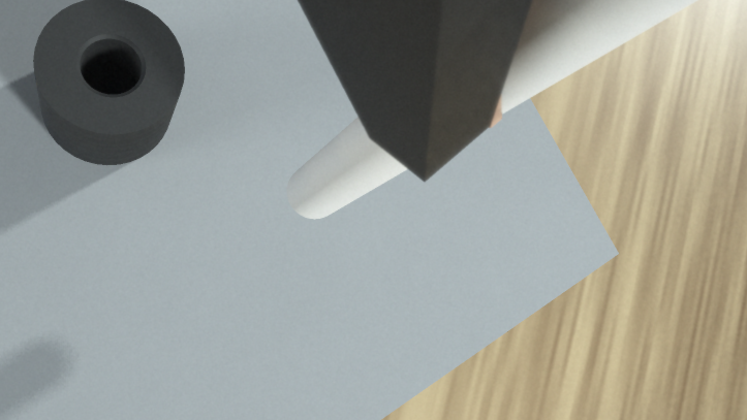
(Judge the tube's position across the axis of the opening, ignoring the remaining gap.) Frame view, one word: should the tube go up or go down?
up
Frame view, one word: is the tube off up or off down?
down
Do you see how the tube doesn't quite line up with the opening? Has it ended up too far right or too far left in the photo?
It's ended up too far right.
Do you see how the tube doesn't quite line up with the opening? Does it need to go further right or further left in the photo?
It needs to go further left.
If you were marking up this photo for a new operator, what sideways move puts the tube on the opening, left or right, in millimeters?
Left, 27 mm
